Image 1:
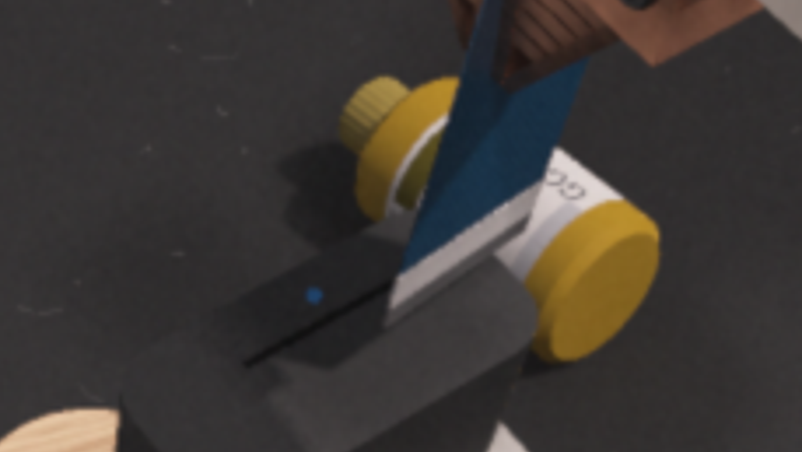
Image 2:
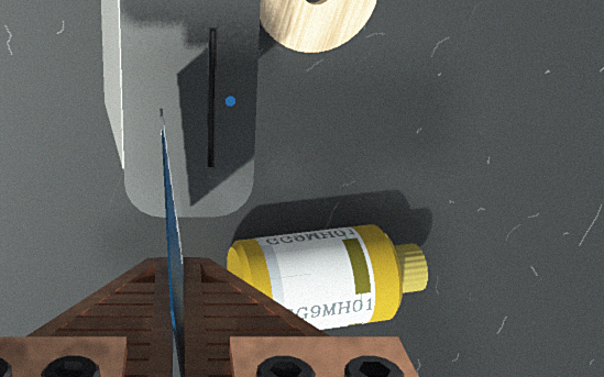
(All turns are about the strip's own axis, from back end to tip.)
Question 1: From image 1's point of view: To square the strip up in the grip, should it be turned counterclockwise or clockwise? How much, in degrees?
Clockwise, 7°

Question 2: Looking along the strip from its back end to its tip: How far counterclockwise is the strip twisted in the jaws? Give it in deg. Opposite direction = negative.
7

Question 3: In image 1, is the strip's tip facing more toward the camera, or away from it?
Away

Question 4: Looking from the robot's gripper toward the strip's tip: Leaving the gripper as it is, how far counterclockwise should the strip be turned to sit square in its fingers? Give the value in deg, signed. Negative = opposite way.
-7

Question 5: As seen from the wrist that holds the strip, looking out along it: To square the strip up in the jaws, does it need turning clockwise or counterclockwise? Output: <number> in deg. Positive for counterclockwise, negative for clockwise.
-7
